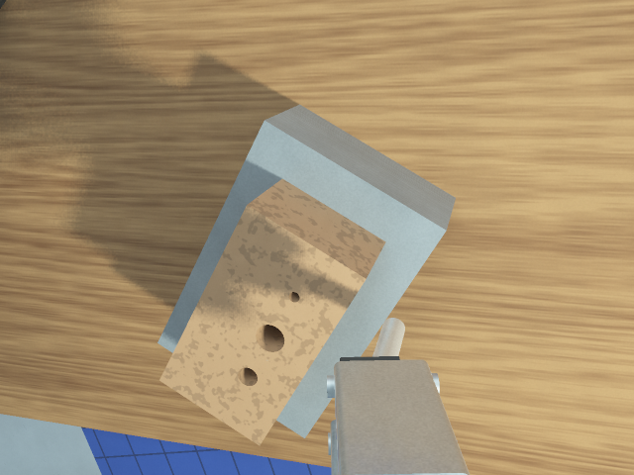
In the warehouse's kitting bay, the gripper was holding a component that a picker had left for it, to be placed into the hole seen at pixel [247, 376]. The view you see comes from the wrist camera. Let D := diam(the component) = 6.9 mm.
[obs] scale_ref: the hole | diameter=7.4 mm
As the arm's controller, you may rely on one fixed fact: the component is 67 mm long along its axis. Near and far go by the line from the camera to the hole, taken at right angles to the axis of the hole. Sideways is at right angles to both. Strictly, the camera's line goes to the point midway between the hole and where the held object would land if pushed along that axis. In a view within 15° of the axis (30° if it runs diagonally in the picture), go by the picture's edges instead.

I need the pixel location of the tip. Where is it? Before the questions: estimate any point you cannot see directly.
x=394, y=326
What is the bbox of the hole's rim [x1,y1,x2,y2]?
[237, 367, 257, 386]
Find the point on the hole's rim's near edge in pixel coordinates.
x=251, y=369
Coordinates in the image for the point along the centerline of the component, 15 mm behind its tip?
x=386, y=352
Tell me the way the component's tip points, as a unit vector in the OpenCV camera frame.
[0.26, -0.37, 0.89]
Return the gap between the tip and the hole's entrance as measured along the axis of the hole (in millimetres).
3.2 mm
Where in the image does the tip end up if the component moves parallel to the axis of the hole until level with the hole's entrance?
x=396, y=321
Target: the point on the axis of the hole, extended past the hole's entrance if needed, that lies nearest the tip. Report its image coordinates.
x=244, y=381
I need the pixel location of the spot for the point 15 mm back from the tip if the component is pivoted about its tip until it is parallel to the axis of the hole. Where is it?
x=385, y=350
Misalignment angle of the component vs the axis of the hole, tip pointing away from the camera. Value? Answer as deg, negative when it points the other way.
-2
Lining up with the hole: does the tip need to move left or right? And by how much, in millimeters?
Left, 33.6 mm
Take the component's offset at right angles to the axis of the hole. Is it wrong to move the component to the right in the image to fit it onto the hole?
Yes
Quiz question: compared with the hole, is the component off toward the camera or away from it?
Toward it
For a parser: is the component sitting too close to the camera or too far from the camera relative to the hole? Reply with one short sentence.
It is too close to the camera.
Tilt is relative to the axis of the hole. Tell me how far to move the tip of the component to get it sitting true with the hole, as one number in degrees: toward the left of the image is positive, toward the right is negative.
-2°
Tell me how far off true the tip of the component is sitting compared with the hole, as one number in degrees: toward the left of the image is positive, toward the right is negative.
2°
